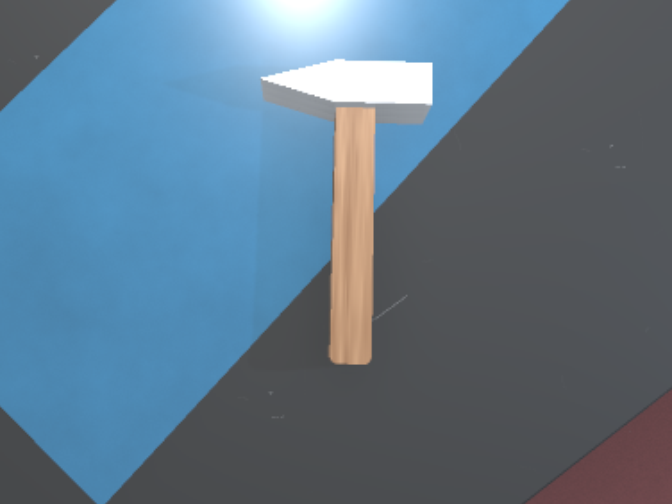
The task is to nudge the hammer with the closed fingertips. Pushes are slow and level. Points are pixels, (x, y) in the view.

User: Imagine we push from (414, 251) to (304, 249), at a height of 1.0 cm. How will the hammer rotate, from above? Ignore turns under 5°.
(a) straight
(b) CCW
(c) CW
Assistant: c

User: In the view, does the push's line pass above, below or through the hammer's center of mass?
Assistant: Below it
